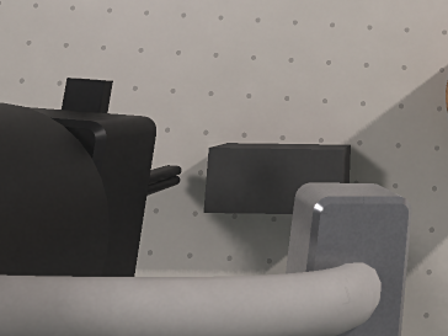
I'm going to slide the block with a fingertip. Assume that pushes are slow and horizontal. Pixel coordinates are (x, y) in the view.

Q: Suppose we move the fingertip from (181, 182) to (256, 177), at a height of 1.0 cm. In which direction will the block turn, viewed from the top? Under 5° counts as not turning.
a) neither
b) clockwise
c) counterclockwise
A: a

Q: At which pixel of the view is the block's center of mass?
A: (280, 177)
